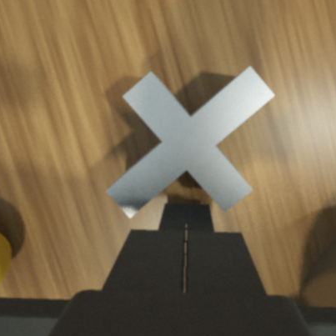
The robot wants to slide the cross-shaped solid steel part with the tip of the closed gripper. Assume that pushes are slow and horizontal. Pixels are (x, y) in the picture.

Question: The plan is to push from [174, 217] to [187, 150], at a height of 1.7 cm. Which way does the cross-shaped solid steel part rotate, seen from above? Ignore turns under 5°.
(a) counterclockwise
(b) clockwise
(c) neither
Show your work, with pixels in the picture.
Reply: In the picture, it goes mostly up.
The center of mass is at [188, 139].
The push's line passes through the center of mass.
Pushing up, through the center of mass, slides it with almost no turn.
Answer: c
